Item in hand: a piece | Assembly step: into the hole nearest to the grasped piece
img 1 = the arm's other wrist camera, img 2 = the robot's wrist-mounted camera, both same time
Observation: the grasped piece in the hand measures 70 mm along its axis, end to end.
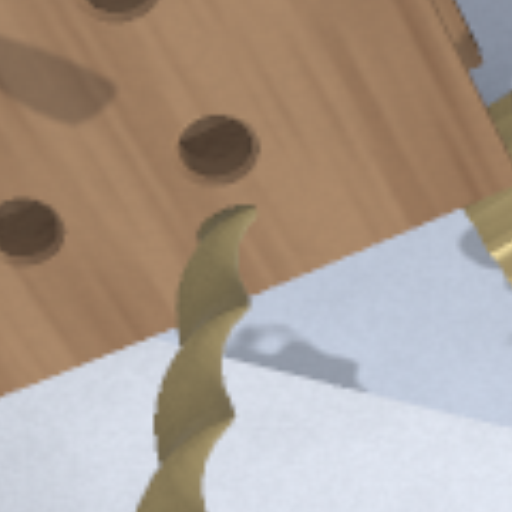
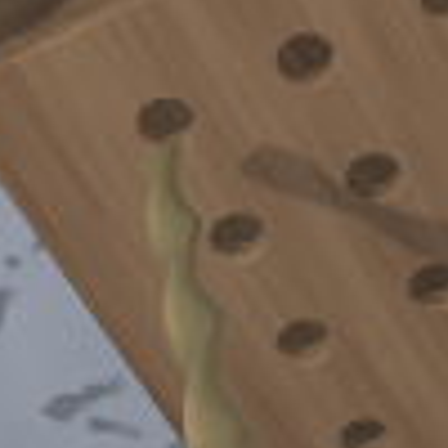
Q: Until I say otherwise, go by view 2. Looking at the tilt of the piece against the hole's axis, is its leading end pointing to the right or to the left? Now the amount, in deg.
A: 9° left

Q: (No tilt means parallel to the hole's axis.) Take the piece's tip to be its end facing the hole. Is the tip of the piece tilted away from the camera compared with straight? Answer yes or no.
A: no

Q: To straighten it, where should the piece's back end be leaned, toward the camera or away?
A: It should be leaned toward the camera.

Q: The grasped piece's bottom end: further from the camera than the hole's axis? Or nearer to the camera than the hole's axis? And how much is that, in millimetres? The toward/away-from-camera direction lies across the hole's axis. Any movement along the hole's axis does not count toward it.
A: 1 mm nearer

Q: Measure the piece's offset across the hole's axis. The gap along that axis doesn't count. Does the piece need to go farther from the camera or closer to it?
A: Farther from the camera, by 1 mm.

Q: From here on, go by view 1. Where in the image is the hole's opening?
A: (215, 150)

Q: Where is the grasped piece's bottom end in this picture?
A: (227, 223)

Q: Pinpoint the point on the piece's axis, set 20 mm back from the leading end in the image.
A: (200, 385)

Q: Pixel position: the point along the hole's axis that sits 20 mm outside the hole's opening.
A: (234, 318)

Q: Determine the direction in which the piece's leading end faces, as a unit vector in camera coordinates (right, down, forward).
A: [0.11, -0.36, 0.93]

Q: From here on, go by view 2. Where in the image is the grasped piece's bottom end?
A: (160, 156)

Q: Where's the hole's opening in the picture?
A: (167, 125)

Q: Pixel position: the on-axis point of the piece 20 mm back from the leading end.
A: (188, 293)

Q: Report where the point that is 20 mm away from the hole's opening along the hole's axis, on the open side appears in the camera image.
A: (159, 239)

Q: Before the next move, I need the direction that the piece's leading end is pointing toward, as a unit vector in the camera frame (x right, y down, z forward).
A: [-0.21, -0.50, 0.84]

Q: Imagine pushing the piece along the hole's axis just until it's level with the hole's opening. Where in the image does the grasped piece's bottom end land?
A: (163, 116)

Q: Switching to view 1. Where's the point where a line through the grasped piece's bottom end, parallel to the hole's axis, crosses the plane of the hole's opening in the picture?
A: (219, 162)
